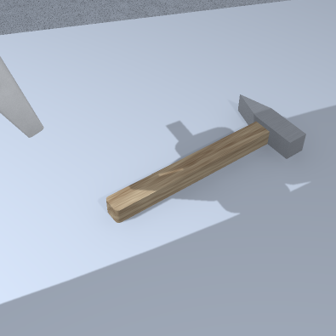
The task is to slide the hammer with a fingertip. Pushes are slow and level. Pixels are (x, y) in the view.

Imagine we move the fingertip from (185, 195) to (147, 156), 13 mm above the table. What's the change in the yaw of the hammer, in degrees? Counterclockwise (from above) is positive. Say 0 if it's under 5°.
-23
